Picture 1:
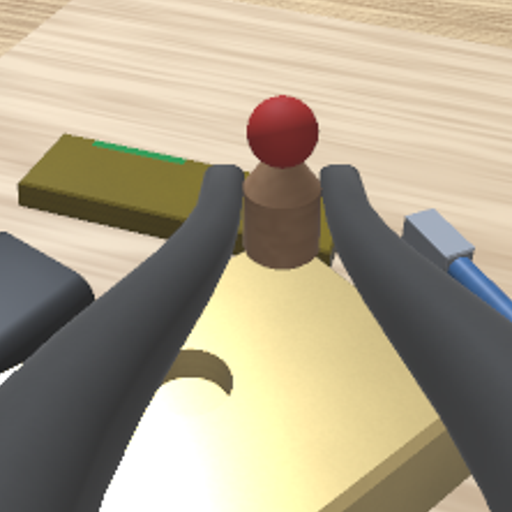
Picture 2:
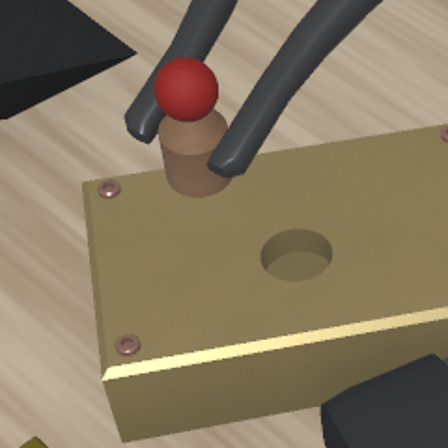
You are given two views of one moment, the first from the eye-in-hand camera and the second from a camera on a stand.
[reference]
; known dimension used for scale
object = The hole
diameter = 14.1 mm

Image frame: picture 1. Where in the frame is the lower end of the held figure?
[281, 247]
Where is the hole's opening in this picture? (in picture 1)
[190, 381]
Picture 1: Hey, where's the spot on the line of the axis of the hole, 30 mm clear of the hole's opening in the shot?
[194, 232]
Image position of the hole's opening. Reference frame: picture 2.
[296, 254]
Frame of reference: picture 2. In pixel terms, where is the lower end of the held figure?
[200, 174]
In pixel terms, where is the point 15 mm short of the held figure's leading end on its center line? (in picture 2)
[190, 115]
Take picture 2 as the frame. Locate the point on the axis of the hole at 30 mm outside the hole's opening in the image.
[282, 139]
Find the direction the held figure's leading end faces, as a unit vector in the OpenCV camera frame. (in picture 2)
[-0.04, 0.58, 0.82]
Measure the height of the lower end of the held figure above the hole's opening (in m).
0.0219 m
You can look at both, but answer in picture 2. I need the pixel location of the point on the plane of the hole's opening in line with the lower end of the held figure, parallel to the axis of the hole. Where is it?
[216, 256]
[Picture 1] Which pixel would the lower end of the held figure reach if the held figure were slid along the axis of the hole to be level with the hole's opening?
[273, 350]
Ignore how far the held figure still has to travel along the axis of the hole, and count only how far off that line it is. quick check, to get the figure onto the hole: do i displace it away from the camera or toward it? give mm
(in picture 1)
toward the camera, 7.7 mm
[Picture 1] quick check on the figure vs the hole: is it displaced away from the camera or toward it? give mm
away from the camera, 7.7 mm
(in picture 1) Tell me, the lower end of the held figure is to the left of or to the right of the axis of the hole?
right
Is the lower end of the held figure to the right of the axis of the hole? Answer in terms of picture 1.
yes
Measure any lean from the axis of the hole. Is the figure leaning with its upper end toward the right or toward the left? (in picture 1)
Its upper end is leaning toward the left.
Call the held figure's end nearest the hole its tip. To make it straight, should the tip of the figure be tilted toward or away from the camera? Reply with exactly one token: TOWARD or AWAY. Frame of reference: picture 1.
AWAY
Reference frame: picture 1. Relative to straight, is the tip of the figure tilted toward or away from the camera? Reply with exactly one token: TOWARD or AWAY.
TOWARD
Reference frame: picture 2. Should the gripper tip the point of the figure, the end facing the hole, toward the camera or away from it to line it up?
Toward the camera
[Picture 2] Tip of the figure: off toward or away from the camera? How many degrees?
Away, 4°
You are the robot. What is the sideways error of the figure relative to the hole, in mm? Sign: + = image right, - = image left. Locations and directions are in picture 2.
-15.3 mm
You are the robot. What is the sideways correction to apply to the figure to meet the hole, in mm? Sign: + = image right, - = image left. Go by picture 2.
+15.3 mm
